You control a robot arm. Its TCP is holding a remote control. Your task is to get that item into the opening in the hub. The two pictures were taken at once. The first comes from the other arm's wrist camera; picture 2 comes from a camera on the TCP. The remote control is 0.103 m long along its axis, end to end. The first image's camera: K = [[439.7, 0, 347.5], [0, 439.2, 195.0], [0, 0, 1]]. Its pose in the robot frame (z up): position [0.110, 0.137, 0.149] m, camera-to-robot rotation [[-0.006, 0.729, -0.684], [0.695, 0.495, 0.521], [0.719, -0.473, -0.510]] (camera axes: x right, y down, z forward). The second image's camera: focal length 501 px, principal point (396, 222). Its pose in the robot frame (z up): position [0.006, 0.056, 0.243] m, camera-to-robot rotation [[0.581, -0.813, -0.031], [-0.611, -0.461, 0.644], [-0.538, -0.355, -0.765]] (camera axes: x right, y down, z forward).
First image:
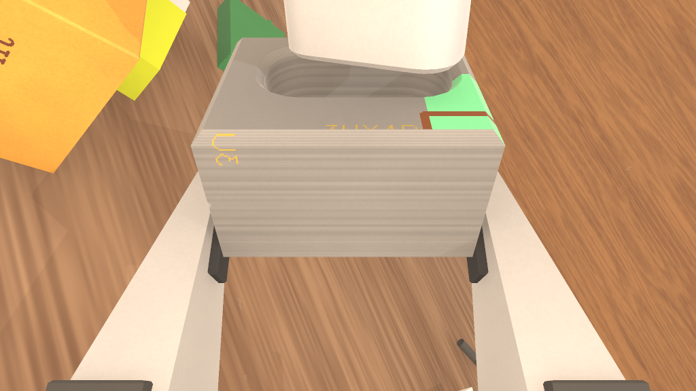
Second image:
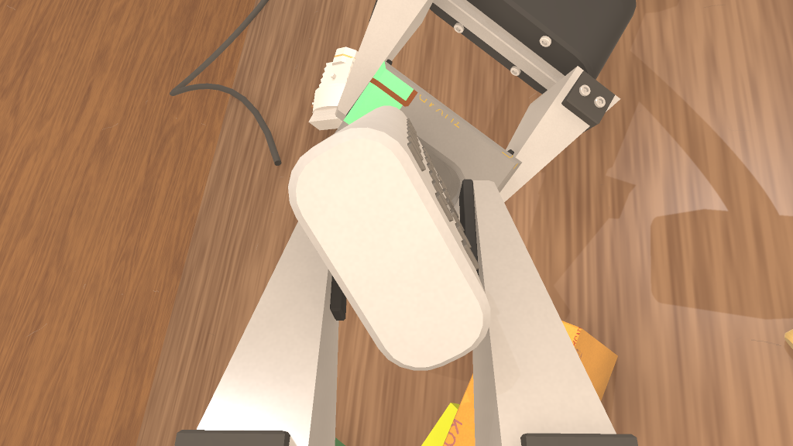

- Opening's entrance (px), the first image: (358, 68)
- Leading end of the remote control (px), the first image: (373, 54)
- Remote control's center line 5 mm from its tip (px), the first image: (373, 31)
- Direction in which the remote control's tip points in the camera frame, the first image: [0.03, 0.81, 0.59]
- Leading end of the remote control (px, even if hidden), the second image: (400, 162)
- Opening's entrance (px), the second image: (403, 173)
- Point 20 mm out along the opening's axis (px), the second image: (404, 176)
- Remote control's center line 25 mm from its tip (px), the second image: (399, 173)
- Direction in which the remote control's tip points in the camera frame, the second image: [0.02, -0.26, 0.97]
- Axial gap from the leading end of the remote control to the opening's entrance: 4.7 mm
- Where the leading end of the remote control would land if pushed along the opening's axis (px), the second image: (399, 161)
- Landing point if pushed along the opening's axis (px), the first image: (373, 73)
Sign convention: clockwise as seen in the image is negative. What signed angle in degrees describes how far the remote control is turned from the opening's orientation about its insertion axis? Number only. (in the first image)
-25
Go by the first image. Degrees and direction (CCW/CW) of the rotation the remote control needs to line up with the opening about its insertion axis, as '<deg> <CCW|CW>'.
25 CCW
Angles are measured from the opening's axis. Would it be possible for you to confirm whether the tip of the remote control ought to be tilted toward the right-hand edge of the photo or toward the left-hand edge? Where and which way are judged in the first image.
It ought to be tilted toward the left-hand edge.
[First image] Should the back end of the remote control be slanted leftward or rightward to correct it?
It should be slanted rightward.
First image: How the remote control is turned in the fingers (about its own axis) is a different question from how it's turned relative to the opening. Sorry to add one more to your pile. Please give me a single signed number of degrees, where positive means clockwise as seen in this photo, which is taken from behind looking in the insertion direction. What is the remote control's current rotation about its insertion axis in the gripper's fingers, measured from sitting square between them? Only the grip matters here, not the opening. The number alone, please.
-29
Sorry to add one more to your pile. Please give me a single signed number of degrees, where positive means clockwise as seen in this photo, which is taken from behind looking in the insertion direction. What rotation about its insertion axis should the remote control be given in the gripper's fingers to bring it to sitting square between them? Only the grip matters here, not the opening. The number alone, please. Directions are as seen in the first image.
29
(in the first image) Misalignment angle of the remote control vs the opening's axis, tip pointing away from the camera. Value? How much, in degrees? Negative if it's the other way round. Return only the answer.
-6
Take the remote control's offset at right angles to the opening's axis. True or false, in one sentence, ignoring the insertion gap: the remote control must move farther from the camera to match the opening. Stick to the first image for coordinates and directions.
True, it must move farther from the camera.
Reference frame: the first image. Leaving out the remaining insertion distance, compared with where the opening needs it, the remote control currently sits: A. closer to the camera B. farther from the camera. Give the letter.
A
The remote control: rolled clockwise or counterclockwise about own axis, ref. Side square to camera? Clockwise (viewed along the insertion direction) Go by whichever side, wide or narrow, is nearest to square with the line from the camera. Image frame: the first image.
Clockwise
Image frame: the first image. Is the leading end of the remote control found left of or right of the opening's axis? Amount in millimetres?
3.5 mm right
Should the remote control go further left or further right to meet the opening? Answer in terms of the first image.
left
